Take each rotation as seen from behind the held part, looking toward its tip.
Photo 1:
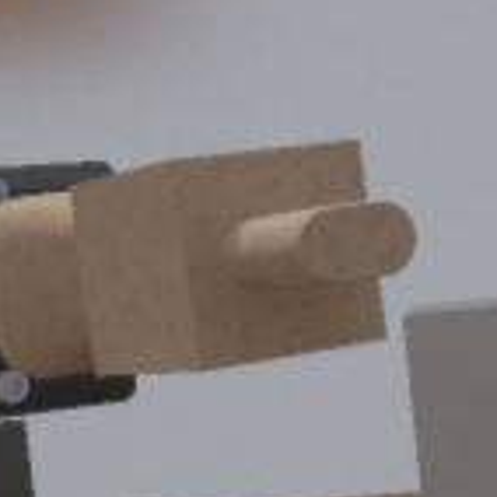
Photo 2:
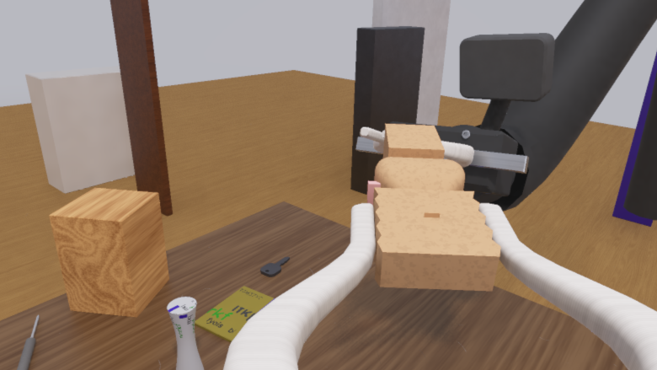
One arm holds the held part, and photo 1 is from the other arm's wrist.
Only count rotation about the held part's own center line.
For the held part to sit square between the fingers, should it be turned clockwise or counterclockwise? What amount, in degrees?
2° counterclockwise
